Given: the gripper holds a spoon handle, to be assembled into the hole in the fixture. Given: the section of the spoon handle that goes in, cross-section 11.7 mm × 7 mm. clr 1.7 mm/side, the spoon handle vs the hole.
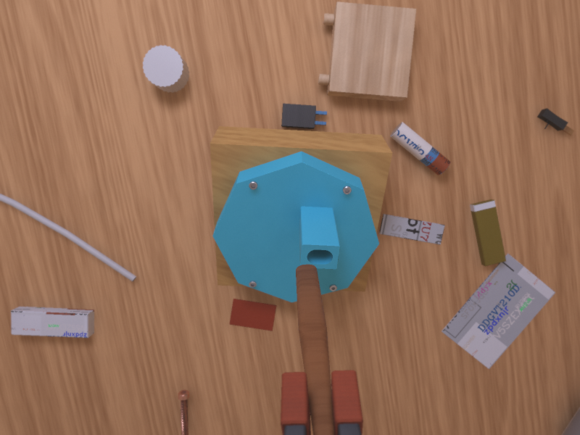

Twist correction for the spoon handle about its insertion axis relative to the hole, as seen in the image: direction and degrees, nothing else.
clockwise 7°
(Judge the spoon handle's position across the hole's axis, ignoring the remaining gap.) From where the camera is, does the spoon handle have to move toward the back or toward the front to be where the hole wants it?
back
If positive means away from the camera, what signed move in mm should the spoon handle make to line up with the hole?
+3.0 mm
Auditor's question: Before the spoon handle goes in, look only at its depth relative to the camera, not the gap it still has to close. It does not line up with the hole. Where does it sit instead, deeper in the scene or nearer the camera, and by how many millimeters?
Nearer the camera, 3.0 mm
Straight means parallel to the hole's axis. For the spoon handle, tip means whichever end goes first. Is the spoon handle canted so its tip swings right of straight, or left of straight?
Left
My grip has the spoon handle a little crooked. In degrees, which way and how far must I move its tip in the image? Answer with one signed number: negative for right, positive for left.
-2°
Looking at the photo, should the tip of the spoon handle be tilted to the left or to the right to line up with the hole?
To the right.
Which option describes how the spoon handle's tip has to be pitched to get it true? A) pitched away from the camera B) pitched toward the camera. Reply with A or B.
B
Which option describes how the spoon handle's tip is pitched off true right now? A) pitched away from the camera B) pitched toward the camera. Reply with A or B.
A
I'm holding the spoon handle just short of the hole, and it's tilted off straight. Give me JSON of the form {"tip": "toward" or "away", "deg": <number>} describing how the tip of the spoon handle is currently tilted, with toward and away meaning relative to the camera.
{"tip": "away", "deg": 14}
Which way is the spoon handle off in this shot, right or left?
It's off to the left.
